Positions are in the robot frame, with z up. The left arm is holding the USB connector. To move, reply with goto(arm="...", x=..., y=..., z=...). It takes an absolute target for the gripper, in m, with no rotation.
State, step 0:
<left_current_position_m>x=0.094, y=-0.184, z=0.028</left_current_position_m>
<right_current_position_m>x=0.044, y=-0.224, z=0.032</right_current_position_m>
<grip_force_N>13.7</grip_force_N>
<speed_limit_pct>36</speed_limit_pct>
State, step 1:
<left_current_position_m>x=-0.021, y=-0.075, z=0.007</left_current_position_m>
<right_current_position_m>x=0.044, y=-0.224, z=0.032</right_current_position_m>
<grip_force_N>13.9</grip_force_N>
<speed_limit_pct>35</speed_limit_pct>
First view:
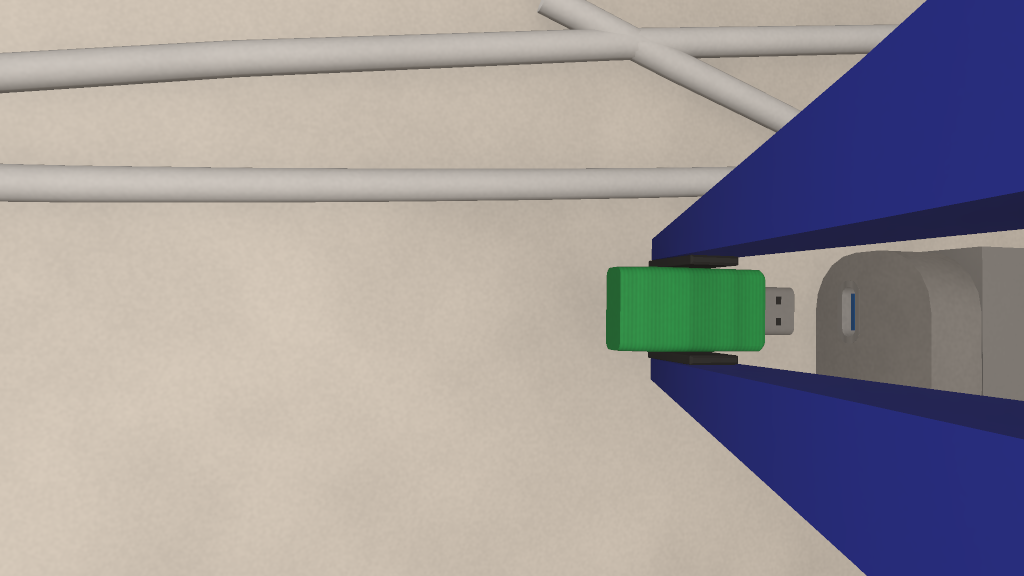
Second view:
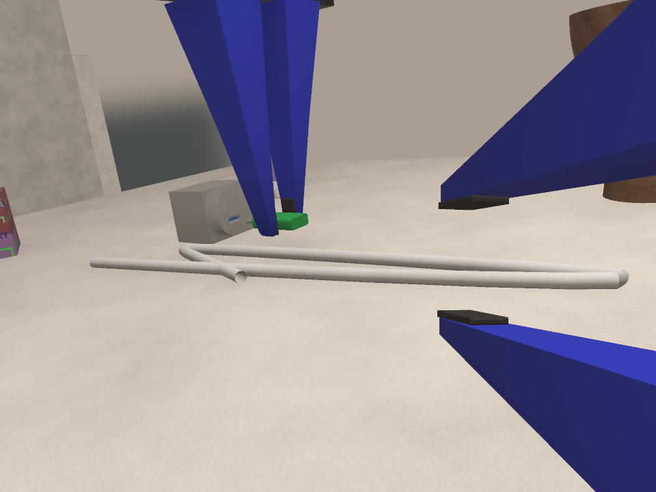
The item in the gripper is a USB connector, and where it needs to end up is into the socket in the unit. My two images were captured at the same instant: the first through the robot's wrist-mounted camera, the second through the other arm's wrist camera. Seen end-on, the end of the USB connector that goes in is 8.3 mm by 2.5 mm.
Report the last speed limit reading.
35%
